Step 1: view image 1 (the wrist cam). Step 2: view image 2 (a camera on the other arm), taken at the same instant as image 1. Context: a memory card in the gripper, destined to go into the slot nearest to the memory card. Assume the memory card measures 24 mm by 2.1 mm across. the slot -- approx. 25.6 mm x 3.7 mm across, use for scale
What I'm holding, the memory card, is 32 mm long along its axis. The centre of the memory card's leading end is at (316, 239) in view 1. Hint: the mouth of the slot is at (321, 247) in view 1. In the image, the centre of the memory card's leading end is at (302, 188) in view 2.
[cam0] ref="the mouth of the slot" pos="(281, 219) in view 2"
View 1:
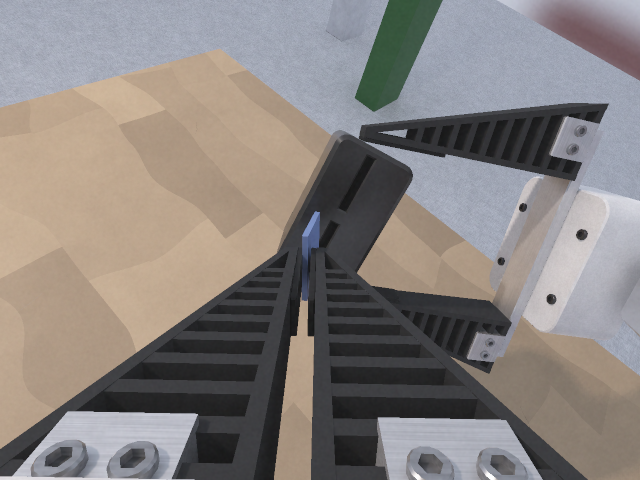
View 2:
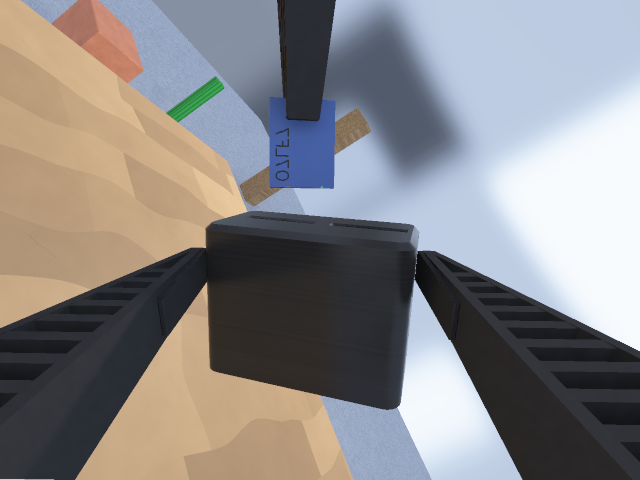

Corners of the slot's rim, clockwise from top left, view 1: (331, 221), (338, 225), (312, 272), (305, 268)
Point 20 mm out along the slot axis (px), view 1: (322, 264)
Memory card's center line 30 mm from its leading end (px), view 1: (305, 267)
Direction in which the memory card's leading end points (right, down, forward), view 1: [0.12, -0.32, 0.94]
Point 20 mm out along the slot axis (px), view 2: (281, 164)
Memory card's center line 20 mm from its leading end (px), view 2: (302, 133)
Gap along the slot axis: 11.5 mm
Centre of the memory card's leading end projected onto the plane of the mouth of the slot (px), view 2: (301, 218)
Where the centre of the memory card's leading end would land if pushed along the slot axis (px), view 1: (316, 231)
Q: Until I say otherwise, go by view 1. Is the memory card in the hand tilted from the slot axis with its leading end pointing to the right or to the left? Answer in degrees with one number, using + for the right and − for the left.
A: 7
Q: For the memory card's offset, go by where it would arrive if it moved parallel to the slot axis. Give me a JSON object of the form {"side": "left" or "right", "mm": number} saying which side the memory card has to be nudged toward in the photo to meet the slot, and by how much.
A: {"side": "right", "mm": 2.2}
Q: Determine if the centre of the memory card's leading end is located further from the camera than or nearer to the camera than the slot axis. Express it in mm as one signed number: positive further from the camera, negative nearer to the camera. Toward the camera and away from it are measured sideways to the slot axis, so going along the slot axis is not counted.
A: -7.8
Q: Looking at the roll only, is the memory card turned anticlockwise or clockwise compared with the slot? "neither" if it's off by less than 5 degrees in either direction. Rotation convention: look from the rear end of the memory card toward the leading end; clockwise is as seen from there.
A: Anticlockwise
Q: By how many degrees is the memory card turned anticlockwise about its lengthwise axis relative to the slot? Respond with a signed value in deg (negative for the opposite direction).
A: 26
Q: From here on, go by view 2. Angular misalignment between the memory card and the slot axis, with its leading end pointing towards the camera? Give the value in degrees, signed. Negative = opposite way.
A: 7
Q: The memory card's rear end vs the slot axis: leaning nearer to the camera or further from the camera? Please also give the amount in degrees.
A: Further, 7 degrees
